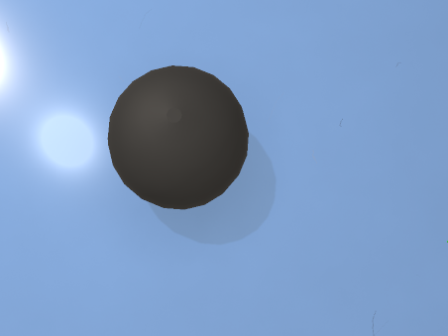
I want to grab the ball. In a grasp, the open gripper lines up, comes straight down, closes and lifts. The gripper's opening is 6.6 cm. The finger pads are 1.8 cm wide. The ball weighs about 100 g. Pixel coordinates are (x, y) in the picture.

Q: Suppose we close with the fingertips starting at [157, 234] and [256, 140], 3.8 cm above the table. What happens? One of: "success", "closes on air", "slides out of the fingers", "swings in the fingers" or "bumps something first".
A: bumps something first
